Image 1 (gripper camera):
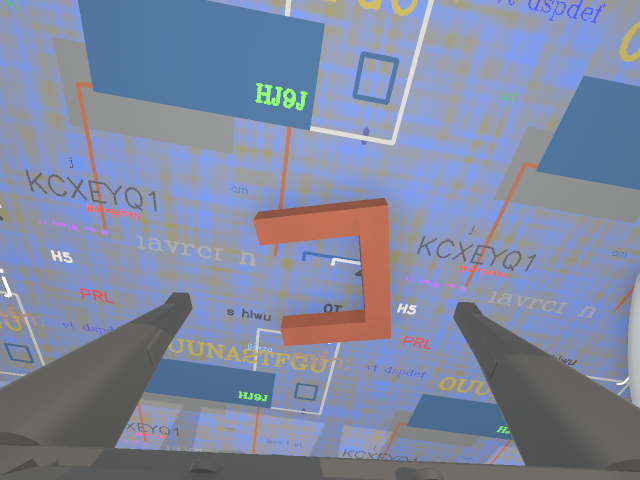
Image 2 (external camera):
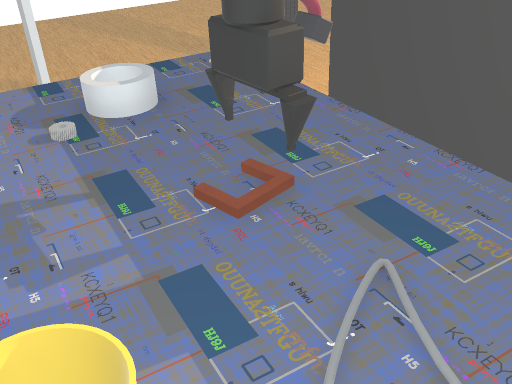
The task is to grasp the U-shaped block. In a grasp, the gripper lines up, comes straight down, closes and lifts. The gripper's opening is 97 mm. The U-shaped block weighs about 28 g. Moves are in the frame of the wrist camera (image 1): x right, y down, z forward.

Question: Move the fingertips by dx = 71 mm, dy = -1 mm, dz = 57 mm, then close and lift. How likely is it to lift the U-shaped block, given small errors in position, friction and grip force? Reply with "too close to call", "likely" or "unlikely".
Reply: too close to call

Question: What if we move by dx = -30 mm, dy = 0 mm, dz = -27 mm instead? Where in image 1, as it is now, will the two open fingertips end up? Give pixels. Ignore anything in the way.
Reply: [40, 321] and [392, 334]

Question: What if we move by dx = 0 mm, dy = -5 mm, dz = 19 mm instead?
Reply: [211, 279] and [433, 286]

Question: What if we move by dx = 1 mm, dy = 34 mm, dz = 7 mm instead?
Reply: [201, 384] and [447, 393]
